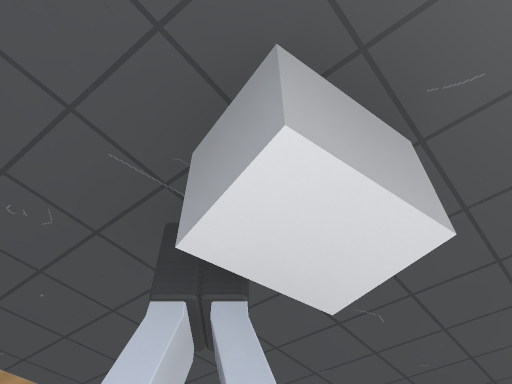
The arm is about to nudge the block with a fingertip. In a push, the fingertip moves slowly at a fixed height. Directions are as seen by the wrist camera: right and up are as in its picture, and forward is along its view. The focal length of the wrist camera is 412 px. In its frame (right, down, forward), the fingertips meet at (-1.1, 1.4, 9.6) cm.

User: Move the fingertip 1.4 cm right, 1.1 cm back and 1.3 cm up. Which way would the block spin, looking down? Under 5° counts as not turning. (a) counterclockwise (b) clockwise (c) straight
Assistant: c
